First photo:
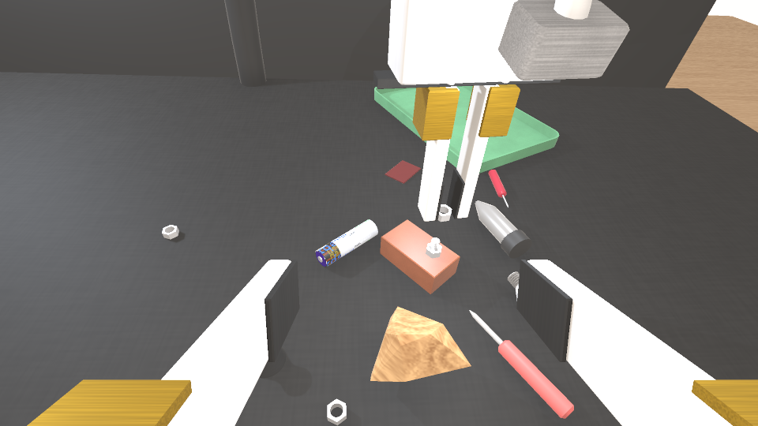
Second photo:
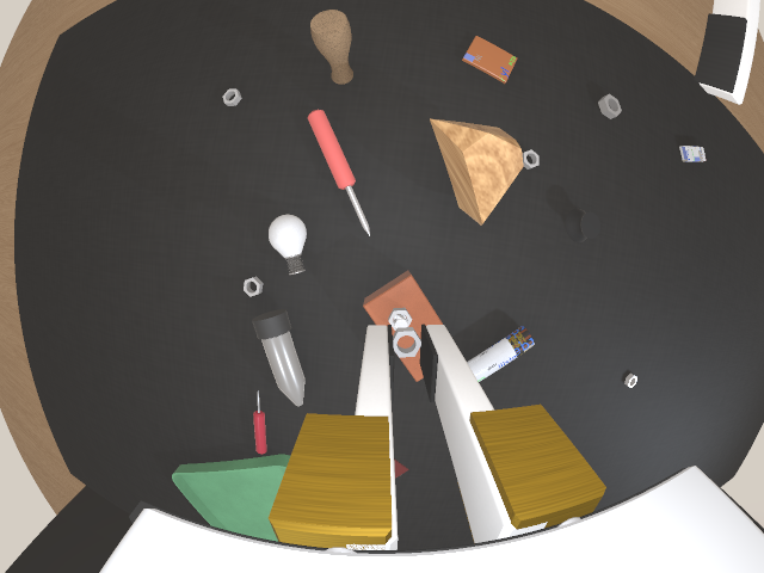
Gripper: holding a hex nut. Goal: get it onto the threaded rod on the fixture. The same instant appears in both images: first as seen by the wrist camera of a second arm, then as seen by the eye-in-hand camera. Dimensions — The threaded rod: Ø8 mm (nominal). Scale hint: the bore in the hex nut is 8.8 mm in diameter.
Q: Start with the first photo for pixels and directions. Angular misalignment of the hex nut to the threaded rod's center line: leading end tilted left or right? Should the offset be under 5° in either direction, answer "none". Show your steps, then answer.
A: Leading end at [442, 216]
10 mm back along its center line: [444, 207]
If it were straight, that would be at [444, 206]
The difference has a component of 0.1 px right
At about 1.27 px/mm, that's 0.1 / 1.27 = 0.1 mm
Its back end leans asin(0.1 / 10) = 1° that way, so its leading end points left
Answer: none
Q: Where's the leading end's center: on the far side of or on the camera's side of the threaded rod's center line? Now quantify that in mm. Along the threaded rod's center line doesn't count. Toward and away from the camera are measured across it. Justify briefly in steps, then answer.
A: The first photo: leading end at [442, 216], threaded rod at [435, 240]
The second photo: leading end at [405, 339], threaded rod at [401, 325]
Let g be the gap along the axis, d the offset away from the first photo's camera, and s the offset to the right in the first photo
s ≈ 0.8 mm
In the first photo it looks 20.6 mm out along the axis: 0.71 g + 0.71 d = 20.6
In the second photo it looks 0.5 mm across the axis (right is positive): -0.61 d - 0.79 s = 0.5
Solving: g = 30.9 mm, d = -1.9 mm
Answer: 1.9 mm to the camera's side
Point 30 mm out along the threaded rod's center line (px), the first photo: [441, 215]
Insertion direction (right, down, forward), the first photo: [-0.04, 0.74, 0.67]
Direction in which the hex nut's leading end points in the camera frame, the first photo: [-0.05, 0.72, 0.69]
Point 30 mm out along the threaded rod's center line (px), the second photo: [405, 343]
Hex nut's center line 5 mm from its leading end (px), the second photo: [406, 343]
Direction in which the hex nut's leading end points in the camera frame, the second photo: [0.00, -0.15, 0.99]
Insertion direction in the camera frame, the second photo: [0.00, -0.17, 0.98]
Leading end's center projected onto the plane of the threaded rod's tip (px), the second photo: [401, 321]
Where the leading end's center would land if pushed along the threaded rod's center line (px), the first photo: [436, 242]
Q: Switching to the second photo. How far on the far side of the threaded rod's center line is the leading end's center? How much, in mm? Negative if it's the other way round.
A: -2.0
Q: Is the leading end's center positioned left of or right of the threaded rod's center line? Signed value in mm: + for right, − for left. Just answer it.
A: 0.5
